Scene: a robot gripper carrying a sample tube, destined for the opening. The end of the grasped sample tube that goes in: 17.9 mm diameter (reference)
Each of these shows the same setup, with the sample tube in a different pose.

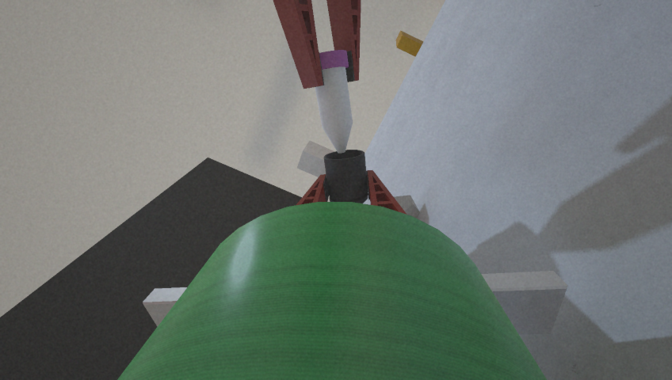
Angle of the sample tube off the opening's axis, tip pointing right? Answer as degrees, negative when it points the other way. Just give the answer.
2

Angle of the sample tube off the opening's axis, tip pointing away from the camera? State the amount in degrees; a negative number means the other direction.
0
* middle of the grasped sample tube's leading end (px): x=341, y=152
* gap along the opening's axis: 1.1 mm

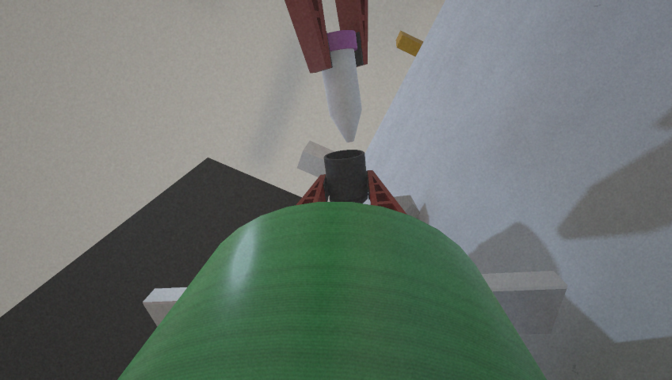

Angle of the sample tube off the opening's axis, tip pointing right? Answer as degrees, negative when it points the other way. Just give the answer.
3

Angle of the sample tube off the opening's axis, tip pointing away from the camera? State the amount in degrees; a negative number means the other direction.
0
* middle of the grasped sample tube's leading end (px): x=350, y=141
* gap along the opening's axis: 7.9 mm

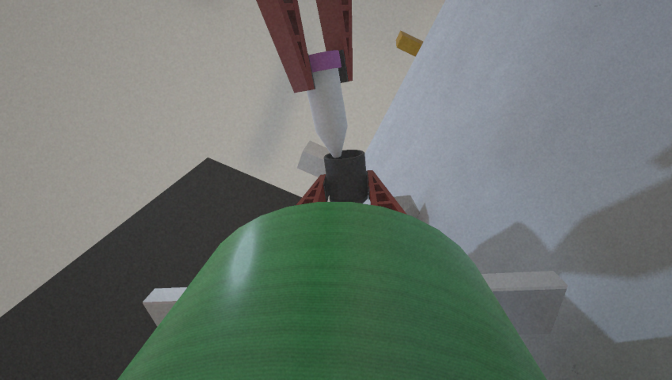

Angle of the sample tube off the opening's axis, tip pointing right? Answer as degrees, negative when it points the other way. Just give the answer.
4

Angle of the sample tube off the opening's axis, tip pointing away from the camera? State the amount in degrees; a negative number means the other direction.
3
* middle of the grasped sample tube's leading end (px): x=337, y=156
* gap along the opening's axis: 0.4 mm

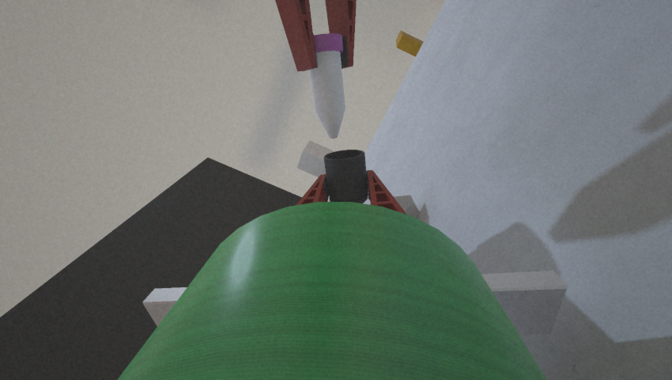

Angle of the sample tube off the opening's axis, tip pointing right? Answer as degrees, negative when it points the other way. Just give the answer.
0

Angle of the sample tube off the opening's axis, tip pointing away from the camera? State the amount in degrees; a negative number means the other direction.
0
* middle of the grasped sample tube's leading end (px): x=333, y=137
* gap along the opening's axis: 9.5 mm

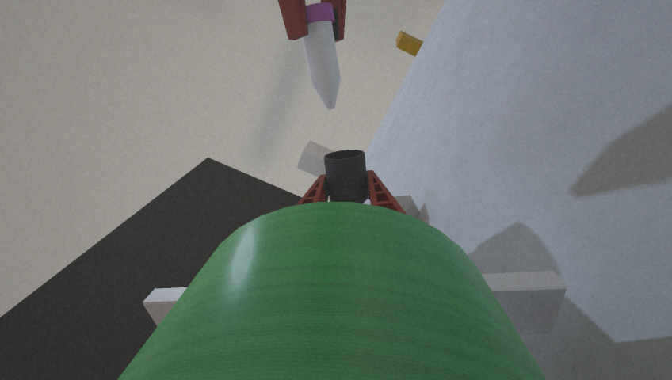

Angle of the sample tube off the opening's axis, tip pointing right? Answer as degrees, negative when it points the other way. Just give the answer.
4

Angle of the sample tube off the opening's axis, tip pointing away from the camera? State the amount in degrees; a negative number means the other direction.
4
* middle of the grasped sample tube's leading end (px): x=331, y=108
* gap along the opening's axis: 25.5 mm

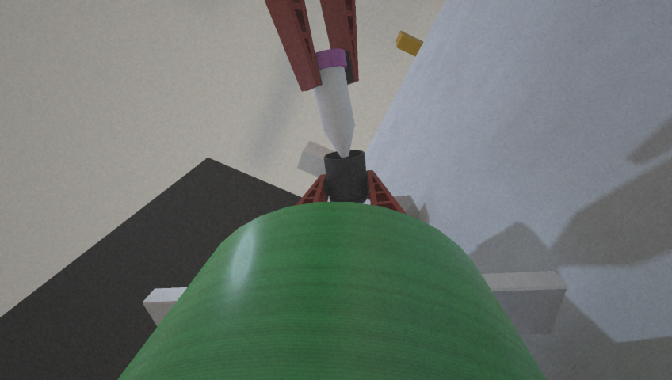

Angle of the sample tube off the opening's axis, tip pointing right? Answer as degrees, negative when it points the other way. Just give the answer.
6

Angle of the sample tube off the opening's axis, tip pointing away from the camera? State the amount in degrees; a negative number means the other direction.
-5
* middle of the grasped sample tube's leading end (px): x=345, y=156
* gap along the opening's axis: 0.5 mm

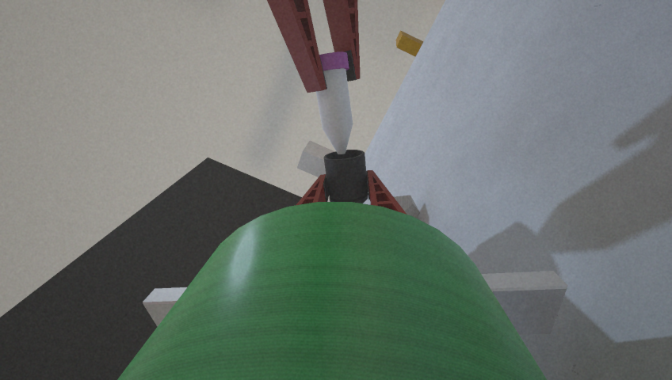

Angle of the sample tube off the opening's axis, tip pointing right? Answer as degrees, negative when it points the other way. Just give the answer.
2

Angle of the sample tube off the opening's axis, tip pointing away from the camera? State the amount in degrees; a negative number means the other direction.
-2
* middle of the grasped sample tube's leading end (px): x=341, y=153
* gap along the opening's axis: 0.3 mm

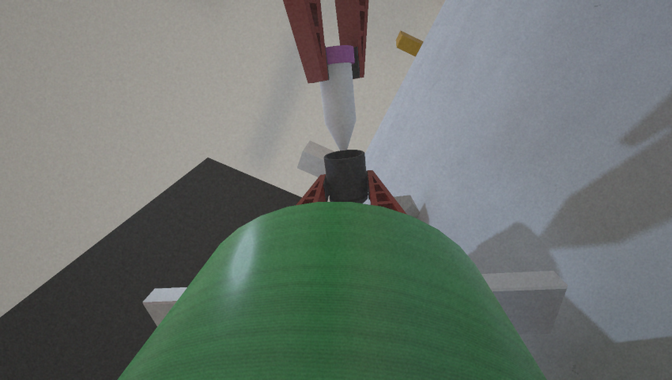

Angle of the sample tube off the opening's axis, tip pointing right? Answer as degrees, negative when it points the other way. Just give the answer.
0

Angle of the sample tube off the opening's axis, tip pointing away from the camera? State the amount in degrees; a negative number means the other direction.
0
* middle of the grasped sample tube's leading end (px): x=343, y=149
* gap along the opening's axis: 2.8 mm
